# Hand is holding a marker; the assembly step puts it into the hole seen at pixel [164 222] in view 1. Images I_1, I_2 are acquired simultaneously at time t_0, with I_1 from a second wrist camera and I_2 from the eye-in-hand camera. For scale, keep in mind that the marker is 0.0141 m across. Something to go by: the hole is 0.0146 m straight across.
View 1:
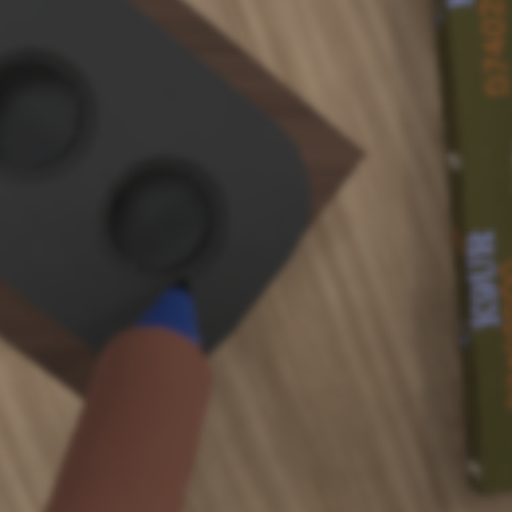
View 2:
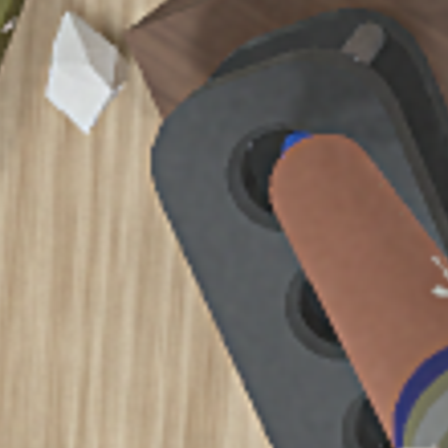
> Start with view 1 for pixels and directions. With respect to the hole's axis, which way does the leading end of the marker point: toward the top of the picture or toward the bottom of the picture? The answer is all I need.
Up
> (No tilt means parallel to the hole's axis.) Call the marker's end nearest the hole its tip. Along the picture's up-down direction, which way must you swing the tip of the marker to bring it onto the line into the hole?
Downward
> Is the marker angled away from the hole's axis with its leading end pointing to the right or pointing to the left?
Right
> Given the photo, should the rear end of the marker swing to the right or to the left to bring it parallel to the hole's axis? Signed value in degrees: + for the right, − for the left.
+20
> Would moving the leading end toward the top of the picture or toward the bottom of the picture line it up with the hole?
Up
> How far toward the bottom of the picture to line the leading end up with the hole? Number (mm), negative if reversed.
-7.8
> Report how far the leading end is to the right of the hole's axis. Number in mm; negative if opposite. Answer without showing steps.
+2.2
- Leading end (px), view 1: [183, 281]
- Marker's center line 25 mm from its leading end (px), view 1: [155, 375]
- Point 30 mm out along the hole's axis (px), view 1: [219, 256]
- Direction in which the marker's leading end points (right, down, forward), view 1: [0.17, -0.44, 0.88]
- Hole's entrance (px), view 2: [283, 178]
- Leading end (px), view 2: [290, 134]
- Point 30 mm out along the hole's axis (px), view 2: [216, 268]
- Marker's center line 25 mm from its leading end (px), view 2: [321, 182]
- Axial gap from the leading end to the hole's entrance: 1.7 mm
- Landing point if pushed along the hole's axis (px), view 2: [294, 130]
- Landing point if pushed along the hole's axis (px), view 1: [180, 279]
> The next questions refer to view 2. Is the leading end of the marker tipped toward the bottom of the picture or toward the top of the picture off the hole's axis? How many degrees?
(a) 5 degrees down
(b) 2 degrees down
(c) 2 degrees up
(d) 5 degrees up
a
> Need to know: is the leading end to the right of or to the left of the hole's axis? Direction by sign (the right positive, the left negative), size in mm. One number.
+2.0
